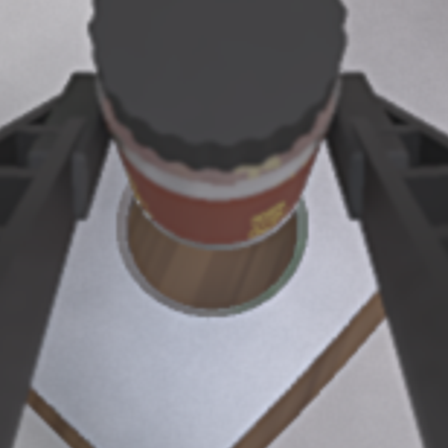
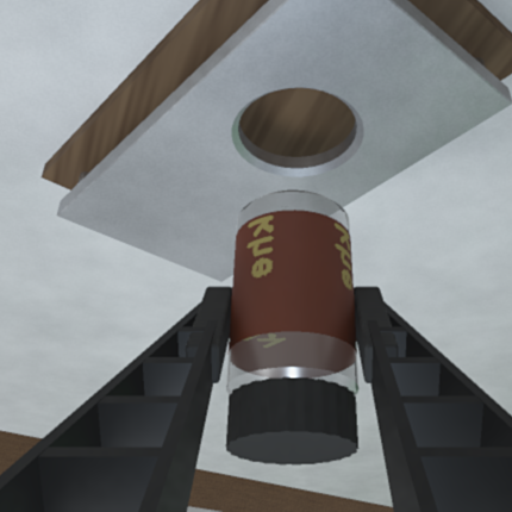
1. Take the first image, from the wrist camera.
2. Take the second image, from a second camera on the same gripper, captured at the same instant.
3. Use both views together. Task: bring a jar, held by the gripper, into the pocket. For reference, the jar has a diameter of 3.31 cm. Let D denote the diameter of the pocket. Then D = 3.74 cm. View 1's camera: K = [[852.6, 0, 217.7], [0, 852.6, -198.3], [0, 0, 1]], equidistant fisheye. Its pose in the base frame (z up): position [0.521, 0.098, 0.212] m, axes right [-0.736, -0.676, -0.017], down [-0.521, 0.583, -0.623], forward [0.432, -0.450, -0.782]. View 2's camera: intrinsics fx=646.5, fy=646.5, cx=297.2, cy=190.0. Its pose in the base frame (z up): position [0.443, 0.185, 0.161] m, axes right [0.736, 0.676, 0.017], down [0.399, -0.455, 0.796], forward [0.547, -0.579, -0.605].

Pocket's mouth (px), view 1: (211, 224)
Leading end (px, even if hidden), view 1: (218, 167)
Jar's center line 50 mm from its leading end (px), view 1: (218, 68)
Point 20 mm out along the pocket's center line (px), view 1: (209, 207)
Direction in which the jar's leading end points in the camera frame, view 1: [0.00, 0.65, 0.76]
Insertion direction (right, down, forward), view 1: [0.02, 0.62, 0.78]
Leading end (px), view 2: (293, 218)
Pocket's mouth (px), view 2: (297, 135)
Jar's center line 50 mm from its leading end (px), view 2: (292, 386)
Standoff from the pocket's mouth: 27.1 mm
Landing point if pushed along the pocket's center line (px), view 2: (292, 148)
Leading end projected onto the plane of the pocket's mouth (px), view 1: (220, 197)
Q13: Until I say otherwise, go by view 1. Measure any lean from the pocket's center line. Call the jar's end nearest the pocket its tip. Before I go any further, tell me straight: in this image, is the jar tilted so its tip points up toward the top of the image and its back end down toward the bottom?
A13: No
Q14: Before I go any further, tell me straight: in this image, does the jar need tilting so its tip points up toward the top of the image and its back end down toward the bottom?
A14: Yes
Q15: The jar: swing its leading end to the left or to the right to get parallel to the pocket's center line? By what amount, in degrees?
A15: Right, 1.0°
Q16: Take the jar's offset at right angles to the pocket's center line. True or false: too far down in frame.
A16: False
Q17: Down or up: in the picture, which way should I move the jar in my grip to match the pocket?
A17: down
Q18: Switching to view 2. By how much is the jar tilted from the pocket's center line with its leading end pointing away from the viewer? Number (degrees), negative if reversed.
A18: -1.8
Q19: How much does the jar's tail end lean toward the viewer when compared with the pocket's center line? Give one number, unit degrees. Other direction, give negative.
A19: -1.8
